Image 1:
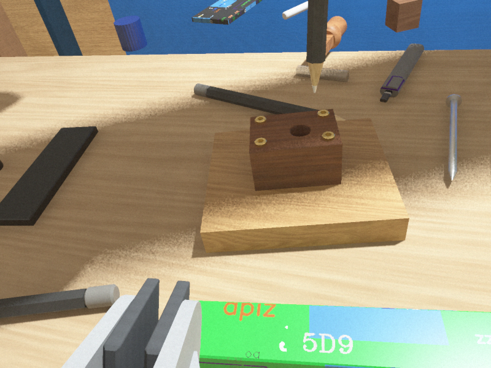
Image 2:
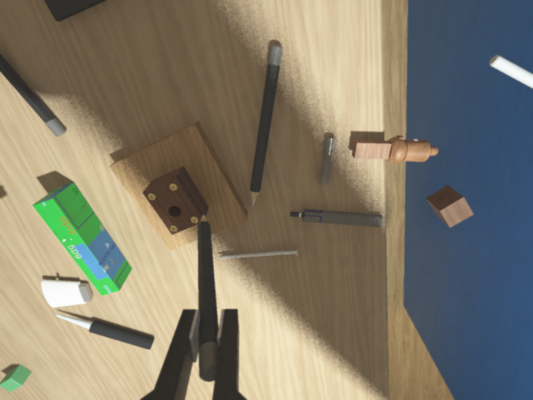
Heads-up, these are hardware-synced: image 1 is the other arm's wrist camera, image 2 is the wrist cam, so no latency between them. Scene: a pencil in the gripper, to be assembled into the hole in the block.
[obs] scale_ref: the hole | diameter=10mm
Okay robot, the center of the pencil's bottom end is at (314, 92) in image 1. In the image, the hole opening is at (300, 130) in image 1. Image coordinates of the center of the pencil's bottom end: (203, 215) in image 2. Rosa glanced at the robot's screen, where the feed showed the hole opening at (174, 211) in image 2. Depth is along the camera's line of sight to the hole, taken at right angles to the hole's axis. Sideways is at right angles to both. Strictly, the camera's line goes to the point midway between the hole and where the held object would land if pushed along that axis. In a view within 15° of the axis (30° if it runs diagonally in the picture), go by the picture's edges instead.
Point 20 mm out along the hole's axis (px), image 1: (298, 92)
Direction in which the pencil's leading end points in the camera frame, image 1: [0.05, 0.86, 0.51]
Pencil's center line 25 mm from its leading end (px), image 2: (204, 232)
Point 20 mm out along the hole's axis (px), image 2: (167, 225)
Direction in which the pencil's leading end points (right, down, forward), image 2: [-0.19, -0.44, 0.88]
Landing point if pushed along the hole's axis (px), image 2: (205, 210)
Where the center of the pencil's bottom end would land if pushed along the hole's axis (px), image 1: (314, 104)

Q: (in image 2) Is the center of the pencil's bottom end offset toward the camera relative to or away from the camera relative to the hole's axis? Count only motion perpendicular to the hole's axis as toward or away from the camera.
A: Toward

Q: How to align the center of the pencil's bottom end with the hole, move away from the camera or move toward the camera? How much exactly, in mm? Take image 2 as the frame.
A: Away, 11.1 mm

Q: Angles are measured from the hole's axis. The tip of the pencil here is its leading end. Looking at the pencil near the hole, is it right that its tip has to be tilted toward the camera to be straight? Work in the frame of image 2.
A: Yes

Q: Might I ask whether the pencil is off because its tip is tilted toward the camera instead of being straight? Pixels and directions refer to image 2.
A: No

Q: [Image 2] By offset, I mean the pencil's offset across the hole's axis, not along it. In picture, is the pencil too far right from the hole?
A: Yes

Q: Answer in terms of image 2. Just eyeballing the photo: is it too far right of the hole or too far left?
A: It's too far right.

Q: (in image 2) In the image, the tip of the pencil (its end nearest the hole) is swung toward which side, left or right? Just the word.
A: left

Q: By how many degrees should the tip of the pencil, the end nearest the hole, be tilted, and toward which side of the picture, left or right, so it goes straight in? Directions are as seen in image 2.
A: 10° to the right
